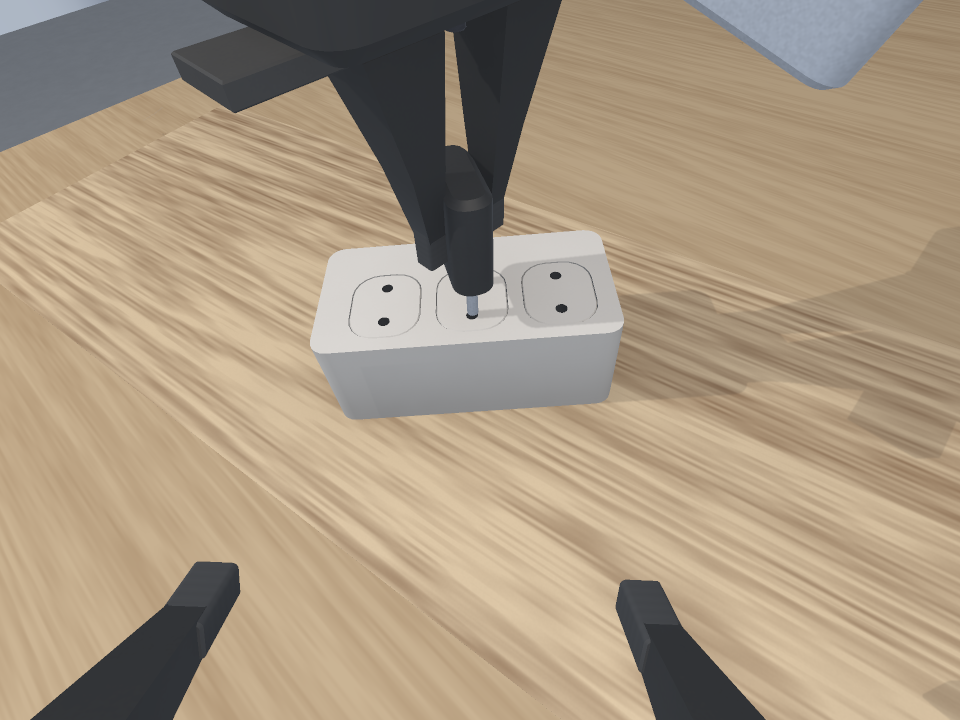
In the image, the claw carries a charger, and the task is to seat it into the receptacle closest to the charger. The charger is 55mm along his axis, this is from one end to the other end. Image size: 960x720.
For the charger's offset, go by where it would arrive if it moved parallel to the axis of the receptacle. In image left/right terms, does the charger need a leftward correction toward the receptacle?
No
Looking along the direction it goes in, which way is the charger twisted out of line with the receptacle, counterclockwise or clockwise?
It's twisted 14.2° counterclockwise out of line.
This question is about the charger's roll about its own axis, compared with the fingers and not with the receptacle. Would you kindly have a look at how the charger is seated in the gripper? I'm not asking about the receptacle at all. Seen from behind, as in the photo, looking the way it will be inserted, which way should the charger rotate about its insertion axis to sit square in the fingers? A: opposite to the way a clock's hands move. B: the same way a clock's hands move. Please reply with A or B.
A
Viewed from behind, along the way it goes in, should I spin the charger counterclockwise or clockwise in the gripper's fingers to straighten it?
counterclockwise
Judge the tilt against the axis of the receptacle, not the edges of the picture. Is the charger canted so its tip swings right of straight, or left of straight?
Left
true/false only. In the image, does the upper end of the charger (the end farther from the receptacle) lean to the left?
false
